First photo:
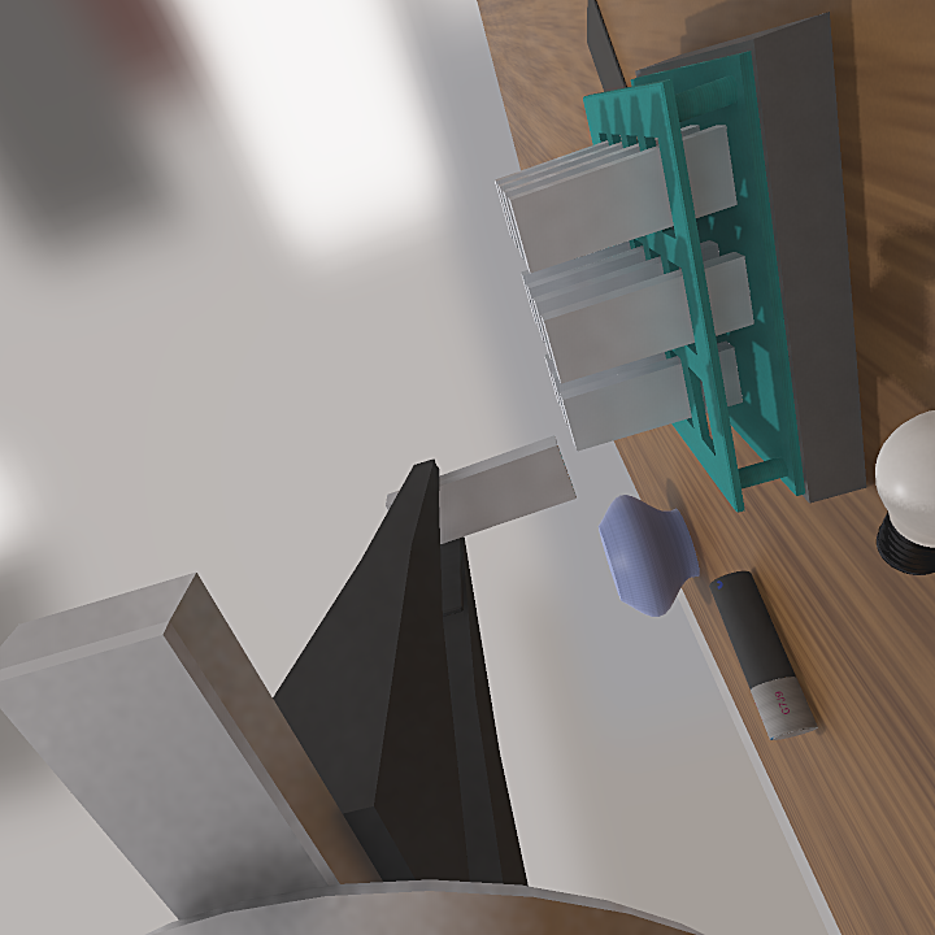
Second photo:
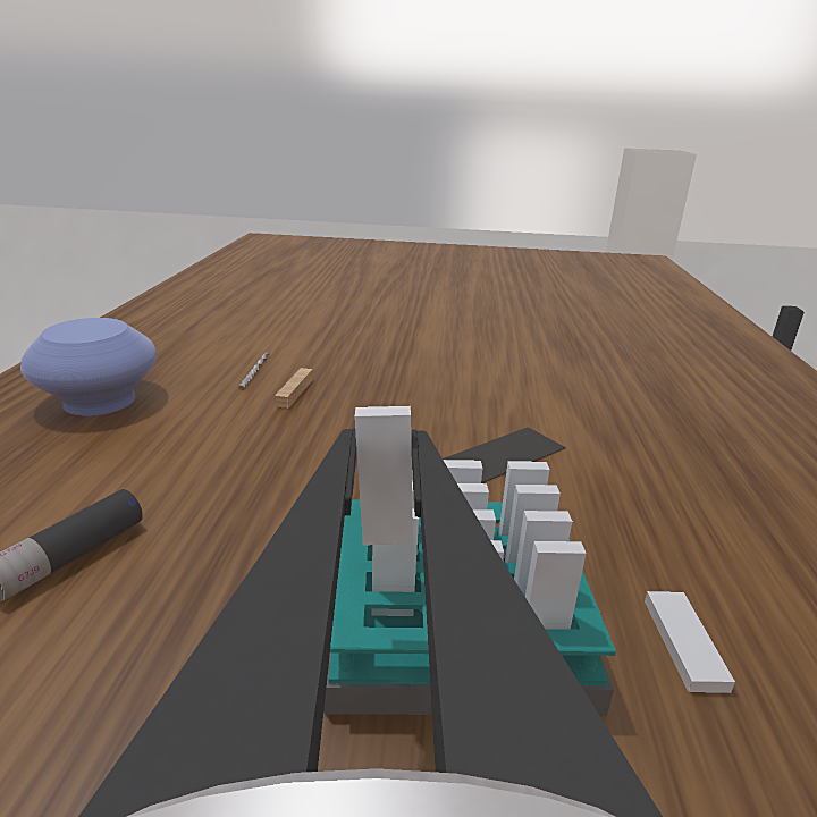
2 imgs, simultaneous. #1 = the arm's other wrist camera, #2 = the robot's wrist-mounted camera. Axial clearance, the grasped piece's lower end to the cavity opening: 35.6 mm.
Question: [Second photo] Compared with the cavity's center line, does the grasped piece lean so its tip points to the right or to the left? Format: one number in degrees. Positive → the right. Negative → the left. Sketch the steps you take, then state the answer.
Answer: Tip at [388, 538]
30 mm back along its center line: [384, 457]
If it were straight, that would be at [390, 457]
The difference has a component of 5.7 px to the left
At about 3.37 px/mm, that's 5.7 / 3.37 = 1.7 mm
Its back end leans asin(1.7 / 30) = 3° that way, so its tip points to the right
So: 3
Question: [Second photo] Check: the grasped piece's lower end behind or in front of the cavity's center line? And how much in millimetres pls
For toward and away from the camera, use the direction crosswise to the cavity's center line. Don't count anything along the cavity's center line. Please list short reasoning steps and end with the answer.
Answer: The second photo: tip at [388, 538], cavity at [393, 615]
The first photo: tip at [565, 466], cavity at [701, 411]
Let g be the gap along the axis, d the offset away from the second photo's camera, and s the offset to the right in the second photo
s ≈ -2.7 mm
In the second photo it looks 23.1 mm out along the axis: 0.7 g + 0.71 d + 0.01 s = 23.1
In the first photo it looks 34.5 mm out along the axis: 0.98 g + 0.19 d - 0.1 s = 34.5
Solving: g = 35.4 mm, d = -2.3 mm
So: In front, 2.3 mm
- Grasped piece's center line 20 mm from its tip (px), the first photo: [490, 492]
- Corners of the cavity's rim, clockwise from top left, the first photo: [688, 366], [702, 380], [715, 456], [701, 438]
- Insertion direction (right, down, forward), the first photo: [0.95, -0.29, -0.12]
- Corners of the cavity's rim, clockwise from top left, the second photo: [364, 604], [422, 604], [423, 627], [363, 627]
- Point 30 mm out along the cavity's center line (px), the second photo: [396, 547]
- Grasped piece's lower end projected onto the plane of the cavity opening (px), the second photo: [385, 621]
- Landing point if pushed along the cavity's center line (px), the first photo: [707, 425]
